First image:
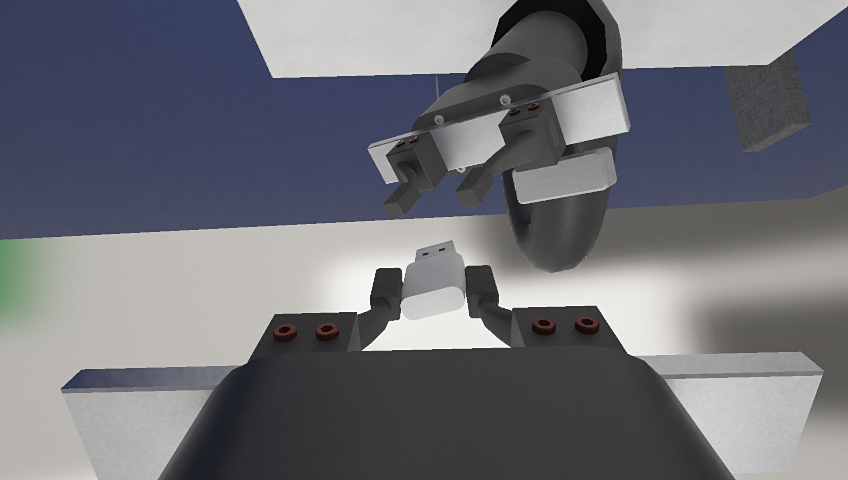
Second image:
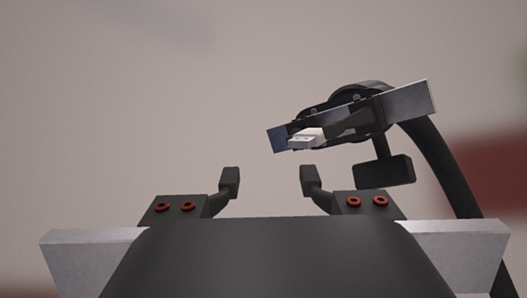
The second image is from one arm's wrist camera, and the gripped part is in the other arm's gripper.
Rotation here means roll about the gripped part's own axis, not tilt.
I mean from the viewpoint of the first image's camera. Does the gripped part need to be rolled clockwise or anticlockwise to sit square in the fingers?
clockwise

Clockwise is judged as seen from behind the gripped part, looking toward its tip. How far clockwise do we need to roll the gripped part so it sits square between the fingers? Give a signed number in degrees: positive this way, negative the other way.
+15.8
